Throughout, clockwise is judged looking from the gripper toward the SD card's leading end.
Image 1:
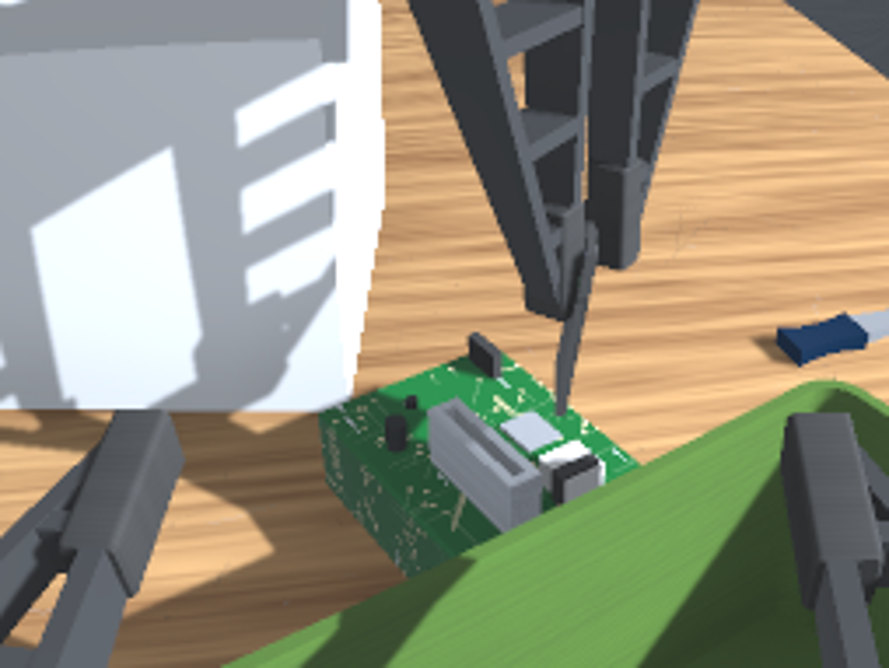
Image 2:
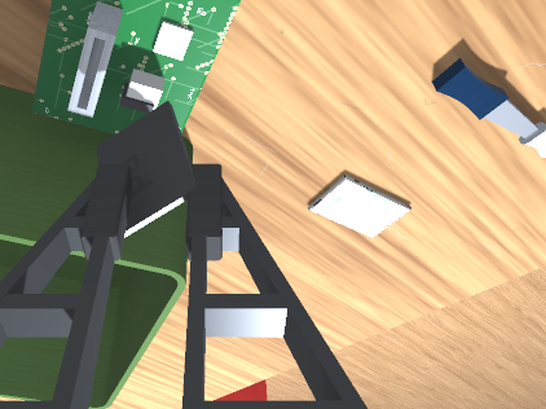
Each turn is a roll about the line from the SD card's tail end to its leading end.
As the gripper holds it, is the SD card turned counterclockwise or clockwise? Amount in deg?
Counterclockwise, 30°

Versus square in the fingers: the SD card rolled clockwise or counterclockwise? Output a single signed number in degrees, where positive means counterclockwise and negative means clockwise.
30

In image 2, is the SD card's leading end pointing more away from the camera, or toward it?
Away
